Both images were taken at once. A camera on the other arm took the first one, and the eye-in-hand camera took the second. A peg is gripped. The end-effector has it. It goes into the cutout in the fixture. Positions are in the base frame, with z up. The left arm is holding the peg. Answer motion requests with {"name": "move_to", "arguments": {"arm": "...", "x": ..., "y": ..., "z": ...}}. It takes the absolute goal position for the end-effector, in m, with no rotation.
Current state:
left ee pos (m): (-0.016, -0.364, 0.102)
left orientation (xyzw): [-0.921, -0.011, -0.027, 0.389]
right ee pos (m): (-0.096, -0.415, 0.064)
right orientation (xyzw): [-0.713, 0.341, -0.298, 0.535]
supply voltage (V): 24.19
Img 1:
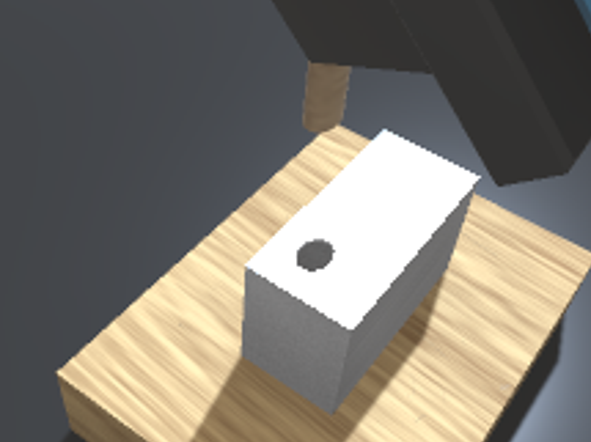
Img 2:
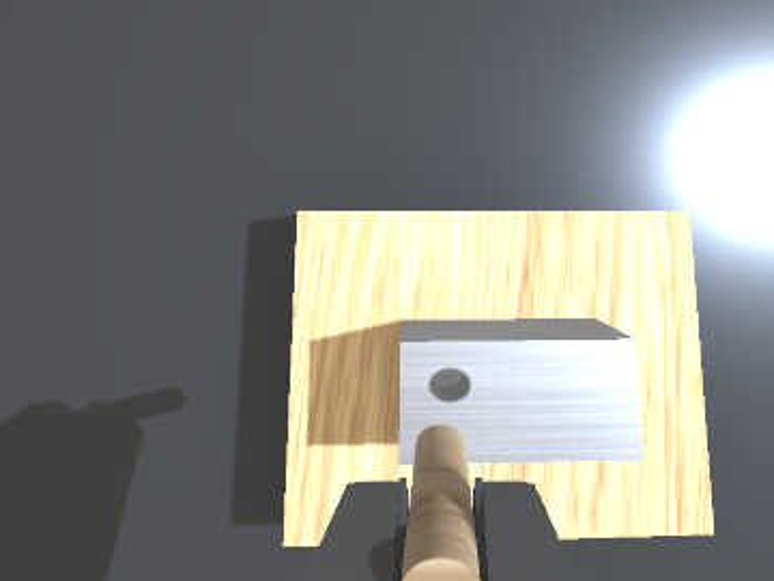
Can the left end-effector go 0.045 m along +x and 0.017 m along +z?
{"name": "move_to", "arguments": {"arm": "left", "x": 0.029, "y": -0.364, "z": 0.119}}
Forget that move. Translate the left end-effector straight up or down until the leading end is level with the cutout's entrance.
{"name": "move_to", "arguments": {"arm": "left", "x": -0.016, "y": -0.364, "z": 0.060}}
